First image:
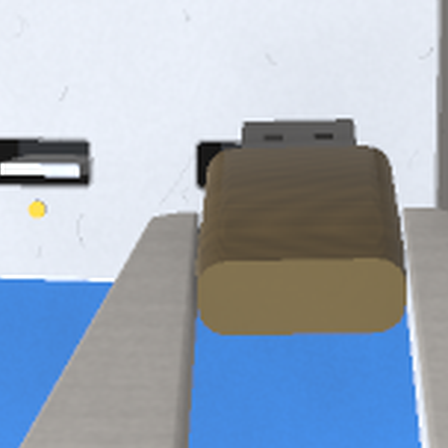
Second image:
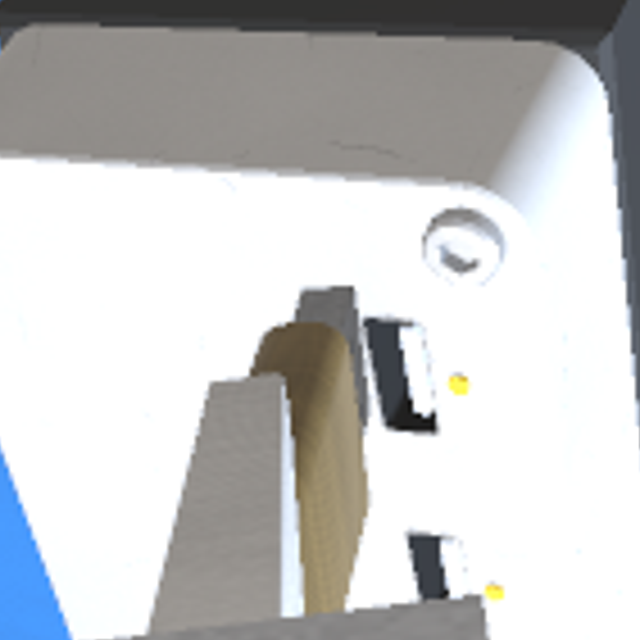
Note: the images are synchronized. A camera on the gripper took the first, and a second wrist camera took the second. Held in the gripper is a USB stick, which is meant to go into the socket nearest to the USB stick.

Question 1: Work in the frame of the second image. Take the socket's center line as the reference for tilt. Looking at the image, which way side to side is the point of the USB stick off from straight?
Left

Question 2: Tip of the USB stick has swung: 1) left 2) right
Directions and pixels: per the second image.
1
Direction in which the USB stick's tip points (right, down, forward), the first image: [0.03, -0.43, 0.90]
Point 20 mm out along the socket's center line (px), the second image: x=316, y=534
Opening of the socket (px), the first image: x=252, y=166
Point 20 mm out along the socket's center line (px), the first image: x=212, y=186
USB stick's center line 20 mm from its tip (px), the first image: x=299, y=209
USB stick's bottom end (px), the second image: x=337, y=349
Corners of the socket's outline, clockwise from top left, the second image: x=362, y=316, x=418, y=322, x=439, y=435, x=385, y=428
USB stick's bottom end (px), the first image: x=298, y=139
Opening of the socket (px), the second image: x=401, y=377

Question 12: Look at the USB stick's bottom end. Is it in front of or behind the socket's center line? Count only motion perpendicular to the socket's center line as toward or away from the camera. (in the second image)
In front

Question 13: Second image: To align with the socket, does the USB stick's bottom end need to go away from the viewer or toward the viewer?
Away
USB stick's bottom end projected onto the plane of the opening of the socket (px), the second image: x=353, y=320
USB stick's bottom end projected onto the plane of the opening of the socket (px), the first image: x=304, y=136

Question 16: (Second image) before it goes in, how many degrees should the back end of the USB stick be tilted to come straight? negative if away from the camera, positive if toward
-17°

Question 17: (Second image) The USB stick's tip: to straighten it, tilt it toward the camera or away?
Toward, by 17°.
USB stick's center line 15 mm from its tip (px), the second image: x=310, y=442

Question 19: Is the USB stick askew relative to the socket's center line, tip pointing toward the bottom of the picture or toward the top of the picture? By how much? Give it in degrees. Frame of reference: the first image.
15° up

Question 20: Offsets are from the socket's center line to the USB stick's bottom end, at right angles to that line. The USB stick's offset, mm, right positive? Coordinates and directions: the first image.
5.9 mm

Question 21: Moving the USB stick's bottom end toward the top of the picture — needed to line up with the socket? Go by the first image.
No

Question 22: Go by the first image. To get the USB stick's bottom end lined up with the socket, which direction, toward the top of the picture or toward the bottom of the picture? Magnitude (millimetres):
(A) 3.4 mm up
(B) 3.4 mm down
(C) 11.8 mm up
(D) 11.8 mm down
B
